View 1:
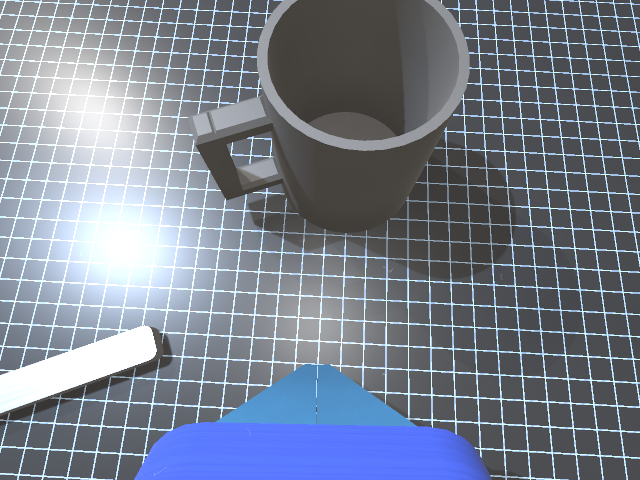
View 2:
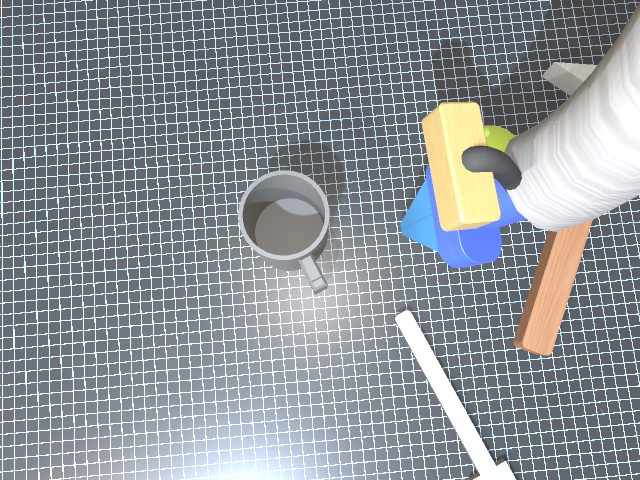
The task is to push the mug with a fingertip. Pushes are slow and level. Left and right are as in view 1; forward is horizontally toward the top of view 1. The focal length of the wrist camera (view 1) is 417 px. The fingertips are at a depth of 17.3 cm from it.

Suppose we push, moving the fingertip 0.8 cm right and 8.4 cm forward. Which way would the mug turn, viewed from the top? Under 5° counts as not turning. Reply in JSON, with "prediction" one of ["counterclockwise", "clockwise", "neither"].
{"prediction": "neither"}

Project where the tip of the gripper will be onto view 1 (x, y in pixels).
[335, 181]

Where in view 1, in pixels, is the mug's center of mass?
[338, 136]
